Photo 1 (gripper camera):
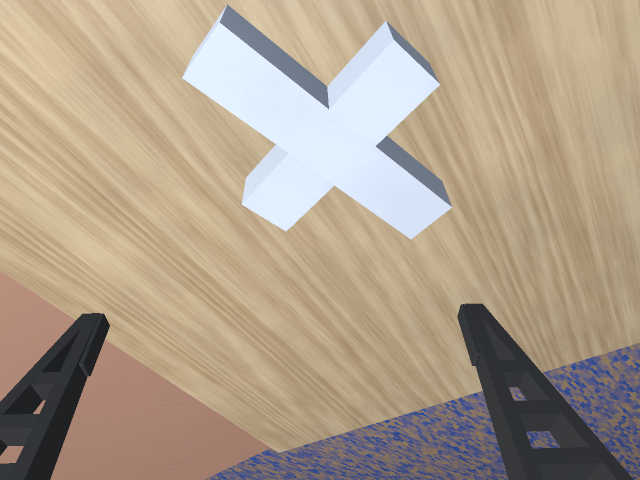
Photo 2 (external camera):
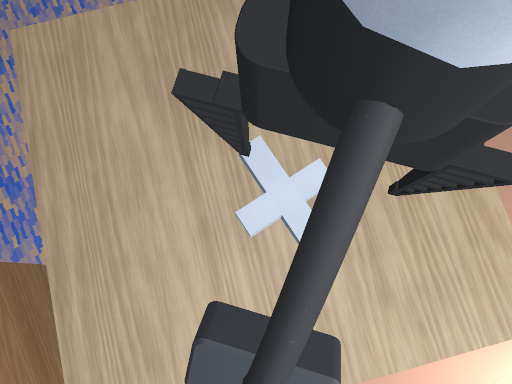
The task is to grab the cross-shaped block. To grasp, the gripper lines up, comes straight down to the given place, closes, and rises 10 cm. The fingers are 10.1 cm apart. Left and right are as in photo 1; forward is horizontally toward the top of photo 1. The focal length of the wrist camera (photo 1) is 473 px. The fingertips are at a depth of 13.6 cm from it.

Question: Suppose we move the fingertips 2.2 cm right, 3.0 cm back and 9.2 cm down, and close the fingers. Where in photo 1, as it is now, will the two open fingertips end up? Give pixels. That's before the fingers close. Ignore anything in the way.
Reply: (233, 205) and (444, 200)

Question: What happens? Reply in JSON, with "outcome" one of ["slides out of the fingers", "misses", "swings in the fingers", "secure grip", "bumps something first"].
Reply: {"outcome": "slides out of the fingers"}

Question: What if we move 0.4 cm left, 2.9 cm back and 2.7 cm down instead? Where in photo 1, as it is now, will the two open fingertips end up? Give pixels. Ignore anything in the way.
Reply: (142, 311) and (414, 304)

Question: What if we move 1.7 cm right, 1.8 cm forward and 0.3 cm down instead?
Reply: (155, 266) and (533, 256)

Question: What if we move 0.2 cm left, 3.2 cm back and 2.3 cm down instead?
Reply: (146, 325) and (419, 318)

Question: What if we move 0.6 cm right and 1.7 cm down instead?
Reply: (143, 276) and (464, 268)

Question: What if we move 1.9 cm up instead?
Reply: (85, 377) and (475, 367)
